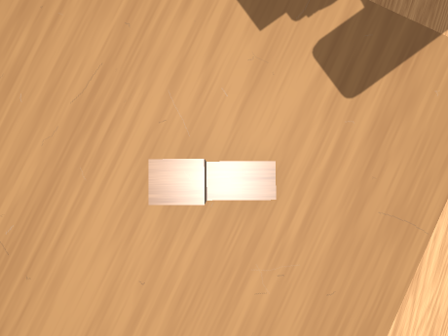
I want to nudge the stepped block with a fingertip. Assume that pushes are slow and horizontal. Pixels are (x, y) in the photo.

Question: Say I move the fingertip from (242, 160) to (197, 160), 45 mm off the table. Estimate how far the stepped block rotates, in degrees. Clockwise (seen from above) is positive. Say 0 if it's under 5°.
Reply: -15
